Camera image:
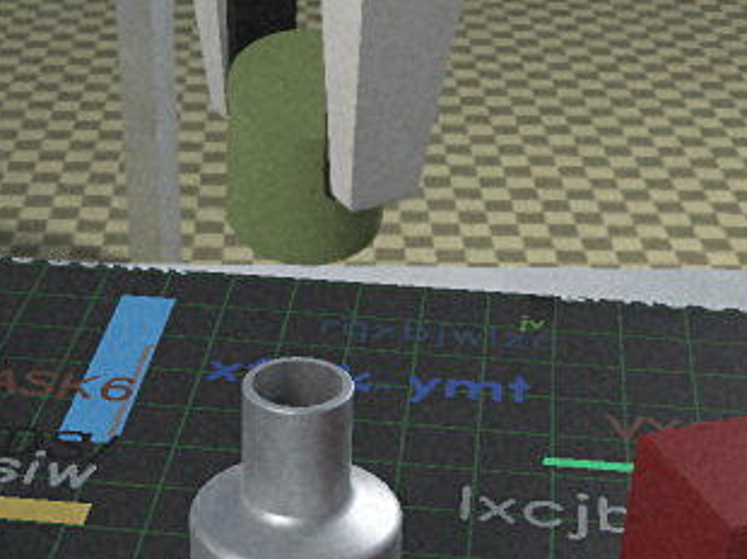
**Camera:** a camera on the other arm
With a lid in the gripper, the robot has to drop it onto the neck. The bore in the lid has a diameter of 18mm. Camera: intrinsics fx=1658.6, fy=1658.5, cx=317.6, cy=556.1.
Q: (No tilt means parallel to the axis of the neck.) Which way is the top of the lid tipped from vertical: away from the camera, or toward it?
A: toward
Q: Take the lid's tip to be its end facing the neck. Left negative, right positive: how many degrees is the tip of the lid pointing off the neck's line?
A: -2°
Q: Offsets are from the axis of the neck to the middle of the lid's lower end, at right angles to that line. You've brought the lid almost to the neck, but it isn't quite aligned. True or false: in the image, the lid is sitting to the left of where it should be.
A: False
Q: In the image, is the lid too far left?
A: No
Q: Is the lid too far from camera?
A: No
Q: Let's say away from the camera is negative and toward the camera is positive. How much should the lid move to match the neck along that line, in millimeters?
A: -8.0 mm
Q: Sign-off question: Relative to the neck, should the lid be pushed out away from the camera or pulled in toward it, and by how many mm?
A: Out away from the camera, 8.0 mm
